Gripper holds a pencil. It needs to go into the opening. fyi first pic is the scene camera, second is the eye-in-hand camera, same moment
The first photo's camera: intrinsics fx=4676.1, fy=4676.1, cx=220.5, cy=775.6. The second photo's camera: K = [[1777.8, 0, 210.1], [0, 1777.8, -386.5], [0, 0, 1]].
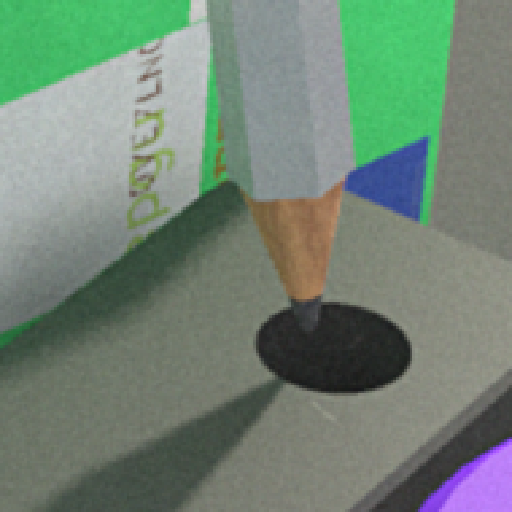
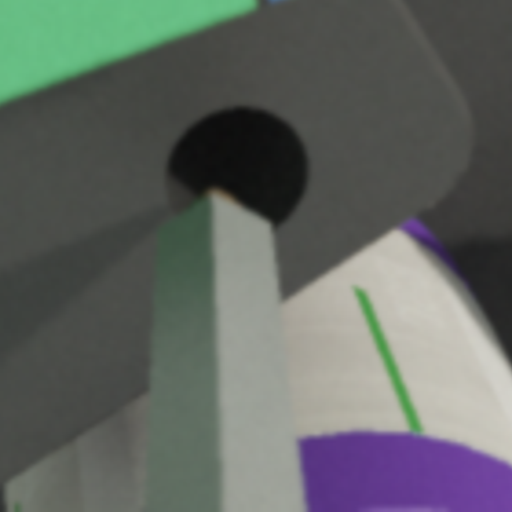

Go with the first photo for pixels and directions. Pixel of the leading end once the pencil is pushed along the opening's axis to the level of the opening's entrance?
[306, 354]
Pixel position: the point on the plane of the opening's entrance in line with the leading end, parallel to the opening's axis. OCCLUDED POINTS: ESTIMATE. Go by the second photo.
[208, 178]
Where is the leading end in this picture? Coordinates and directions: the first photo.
[309, 328]
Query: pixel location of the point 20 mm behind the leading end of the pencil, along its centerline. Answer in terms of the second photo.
[216, 297]
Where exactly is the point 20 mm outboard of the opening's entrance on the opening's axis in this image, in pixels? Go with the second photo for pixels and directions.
[282, 313]
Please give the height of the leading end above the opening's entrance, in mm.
2.4
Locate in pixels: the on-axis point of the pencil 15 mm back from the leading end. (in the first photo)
[288, 149]
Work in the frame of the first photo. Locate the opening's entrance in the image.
[333, 347]
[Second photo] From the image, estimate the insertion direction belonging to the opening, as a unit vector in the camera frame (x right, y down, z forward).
[-0.14, -0.17, 0.97]
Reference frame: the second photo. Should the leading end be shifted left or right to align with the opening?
Right
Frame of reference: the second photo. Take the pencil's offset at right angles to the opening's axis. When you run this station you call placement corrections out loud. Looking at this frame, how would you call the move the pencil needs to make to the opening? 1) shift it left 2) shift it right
2
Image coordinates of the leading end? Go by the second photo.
[213, 193]
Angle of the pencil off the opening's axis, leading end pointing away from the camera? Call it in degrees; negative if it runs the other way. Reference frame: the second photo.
10
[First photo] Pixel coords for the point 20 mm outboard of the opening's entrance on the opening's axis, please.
[357, 119]
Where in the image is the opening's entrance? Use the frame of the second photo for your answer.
[237, 174]
